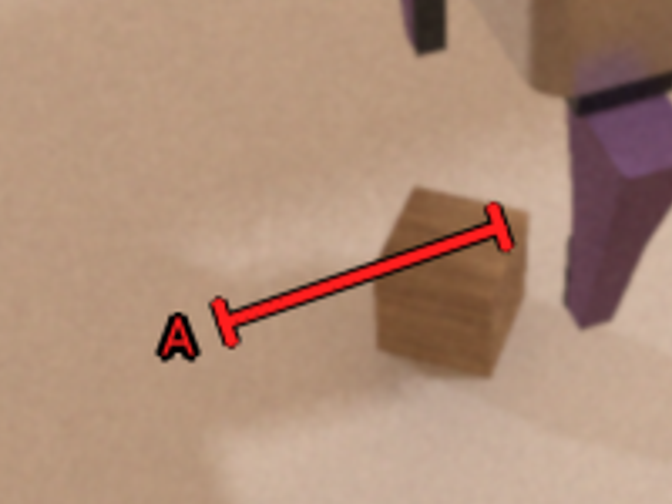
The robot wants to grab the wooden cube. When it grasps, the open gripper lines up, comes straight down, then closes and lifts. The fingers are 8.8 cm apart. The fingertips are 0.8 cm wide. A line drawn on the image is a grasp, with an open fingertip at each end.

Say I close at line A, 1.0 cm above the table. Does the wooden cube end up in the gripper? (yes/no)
no
